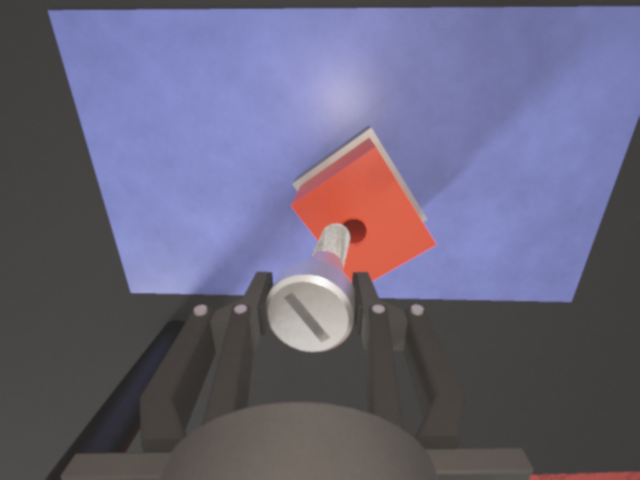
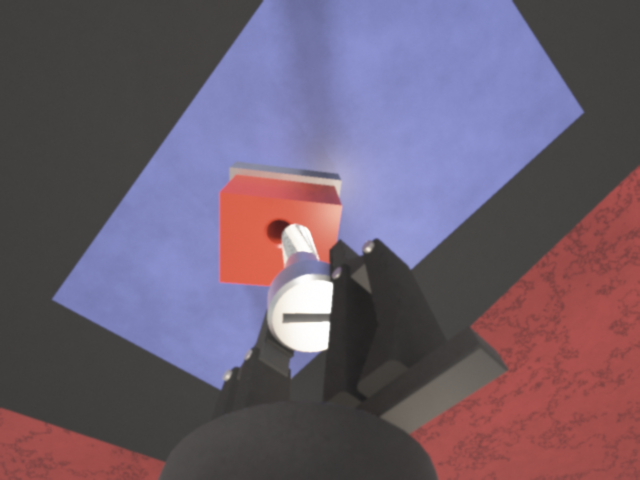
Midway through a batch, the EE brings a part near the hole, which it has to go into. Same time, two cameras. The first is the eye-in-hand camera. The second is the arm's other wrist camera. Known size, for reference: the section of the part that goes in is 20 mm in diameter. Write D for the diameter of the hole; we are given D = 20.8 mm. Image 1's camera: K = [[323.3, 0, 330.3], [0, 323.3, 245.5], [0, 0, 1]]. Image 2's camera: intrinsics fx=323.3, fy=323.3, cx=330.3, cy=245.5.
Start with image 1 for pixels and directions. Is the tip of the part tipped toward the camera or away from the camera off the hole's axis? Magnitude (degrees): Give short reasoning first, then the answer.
If it were straight, the part would be seen about 23° from end-on
It's seen about 21° from end-on
Its back end leans 23 - 21 = 2° toward the camera, so its tip points away from the camera
Answer: 2° away

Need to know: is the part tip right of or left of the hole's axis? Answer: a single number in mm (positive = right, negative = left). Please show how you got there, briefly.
Tip at (336, 236), hole at (353, 232)
Gap along the axis ≈ 22.7 mm
Pushed straight in, it lands at (336, 225)
Its miss has a component of 16.7 px left
Scale that way ≈ 1.31 px/mm
Offset = 16.7 / 1.31 = 12.7 mm
Answer: -12.7

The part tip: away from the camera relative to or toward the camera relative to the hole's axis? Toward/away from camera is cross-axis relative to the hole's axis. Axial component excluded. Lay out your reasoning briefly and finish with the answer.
Image 1: tip at (336, 236), hole at (353, 232)
Image 2: tip at (295, 237), hole at (279, 233)
Let g be the gap along the axis, d the offset away from image 1's camera, and s the offset to the right in image 1
s ≈ -12.8 mm
In image 1 it looks 1.9 mm out along the axis: 0.37 g + 0.93 d + 0.06 s = 1.9
In image 2 it looks 0.7 mm out along the axis: 0.38 g - 0.43 d + 0.82 s = 0.7
Solving: g = 22.6 mm, d = -6.1 mm
Answer: toward

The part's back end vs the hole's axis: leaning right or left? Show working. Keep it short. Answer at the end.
Tip at (336, 236)
50 mm back along its center line: (325, 267)
If it were straight, that would be at (334, 270)
The difference has a component of 8.9 px left
At about 1.79 px/mm, that's 8.9 / 1.79 = 5.0 mm
Its back end leans asin(5.0 / 50) = 6° that way, so its tip points right
Answer: left
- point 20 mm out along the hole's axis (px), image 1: (354, 242)
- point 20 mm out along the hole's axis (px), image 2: (277, 243)
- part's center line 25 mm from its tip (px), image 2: (298, 250)
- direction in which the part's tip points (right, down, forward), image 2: [-0.17, -0.36, 0.92]
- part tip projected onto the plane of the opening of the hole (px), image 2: (296, 225)

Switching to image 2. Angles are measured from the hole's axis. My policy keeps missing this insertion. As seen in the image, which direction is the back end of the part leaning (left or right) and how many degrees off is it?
Right, 5 degrees
